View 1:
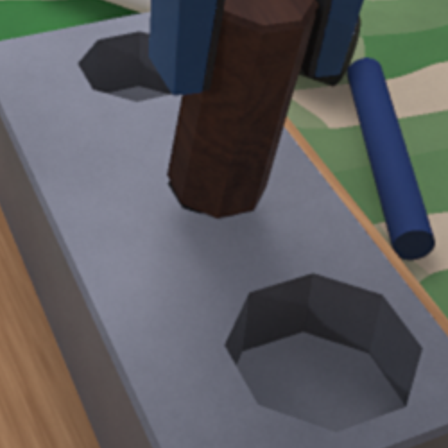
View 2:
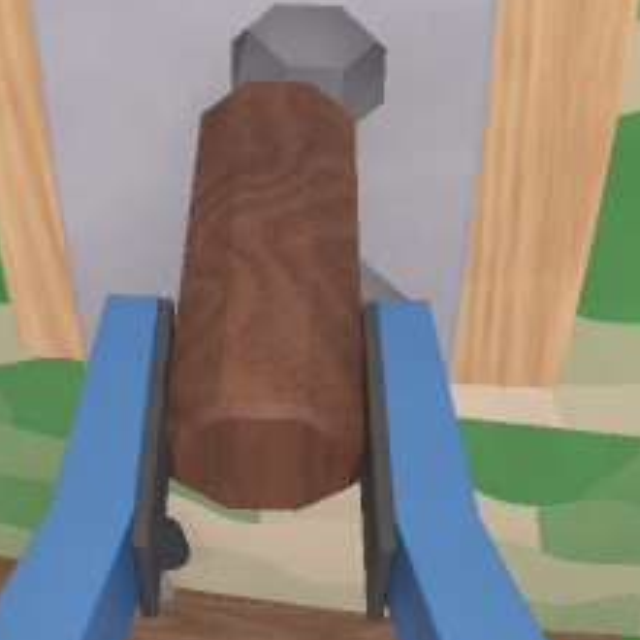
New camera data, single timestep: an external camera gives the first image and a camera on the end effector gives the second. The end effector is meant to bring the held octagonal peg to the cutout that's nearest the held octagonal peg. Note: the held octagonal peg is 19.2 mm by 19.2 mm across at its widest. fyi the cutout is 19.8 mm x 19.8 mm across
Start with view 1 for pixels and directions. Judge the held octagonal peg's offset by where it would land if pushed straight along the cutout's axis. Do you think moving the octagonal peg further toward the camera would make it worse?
Yes

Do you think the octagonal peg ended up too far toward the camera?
Yes

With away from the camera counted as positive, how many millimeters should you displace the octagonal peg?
6.7 mm

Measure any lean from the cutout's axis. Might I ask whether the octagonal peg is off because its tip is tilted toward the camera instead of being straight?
No

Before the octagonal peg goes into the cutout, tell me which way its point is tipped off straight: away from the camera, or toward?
Away

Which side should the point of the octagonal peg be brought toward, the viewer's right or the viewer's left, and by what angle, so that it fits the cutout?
The viewer's right, 6.2°
